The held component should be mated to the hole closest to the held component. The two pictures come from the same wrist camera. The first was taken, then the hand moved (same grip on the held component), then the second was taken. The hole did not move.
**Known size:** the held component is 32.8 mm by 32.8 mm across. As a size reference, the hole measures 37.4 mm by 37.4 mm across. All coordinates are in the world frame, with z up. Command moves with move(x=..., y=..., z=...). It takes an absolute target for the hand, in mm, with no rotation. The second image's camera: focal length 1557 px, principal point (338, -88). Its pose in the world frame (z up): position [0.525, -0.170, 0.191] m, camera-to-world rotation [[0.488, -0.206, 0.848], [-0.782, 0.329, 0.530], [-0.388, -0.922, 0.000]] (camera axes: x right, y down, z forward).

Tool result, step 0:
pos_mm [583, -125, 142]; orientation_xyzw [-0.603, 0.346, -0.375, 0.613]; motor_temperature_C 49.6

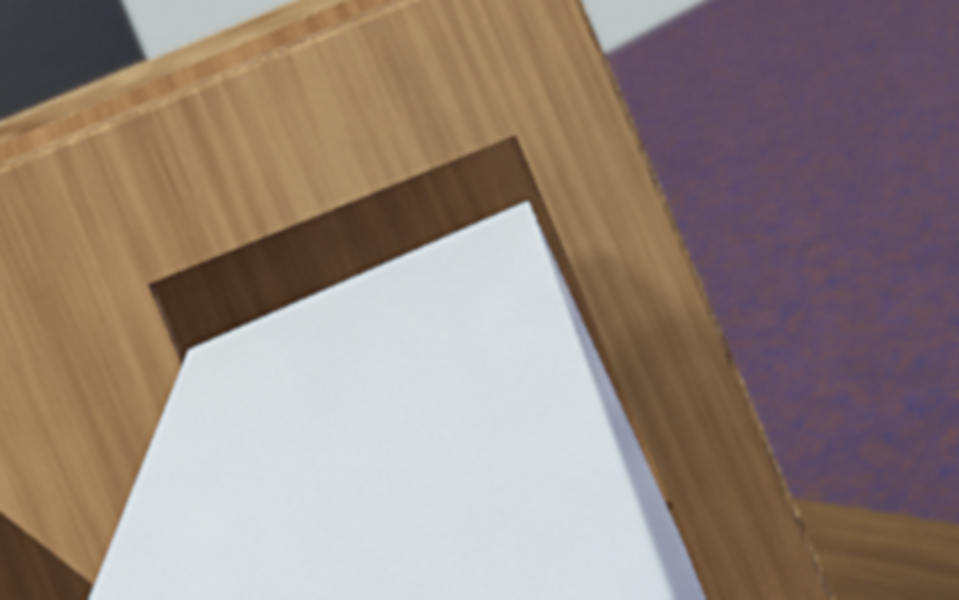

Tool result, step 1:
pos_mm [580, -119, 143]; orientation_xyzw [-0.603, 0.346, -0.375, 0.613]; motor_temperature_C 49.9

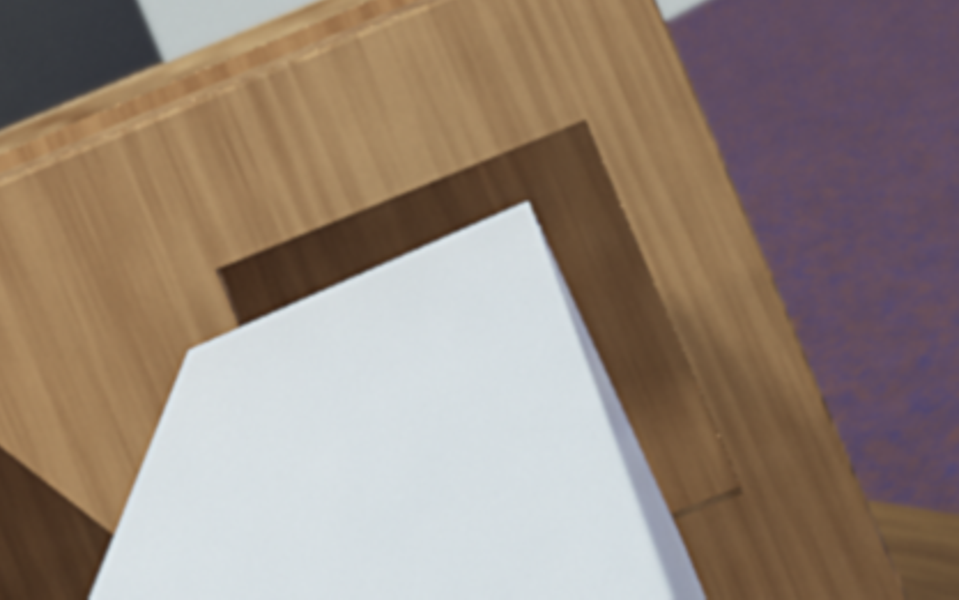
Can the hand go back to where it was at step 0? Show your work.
Now at [580, -119, 143]
Move by [3, -6, -1]
x: 580 + 3 = 583
y: -119 - 6 = -125
z: 143 - 1 = 142
Final answer: move(x=583, y=-125, z=142)
